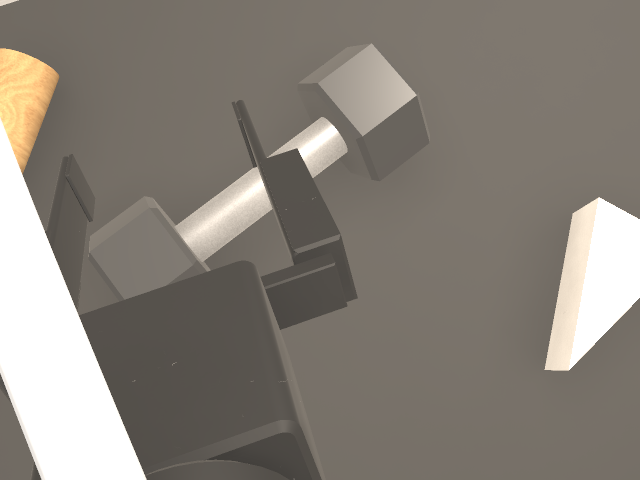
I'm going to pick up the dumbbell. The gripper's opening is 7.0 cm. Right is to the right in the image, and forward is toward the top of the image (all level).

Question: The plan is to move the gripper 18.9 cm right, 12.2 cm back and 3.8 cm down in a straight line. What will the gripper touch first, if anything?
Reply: Nothing
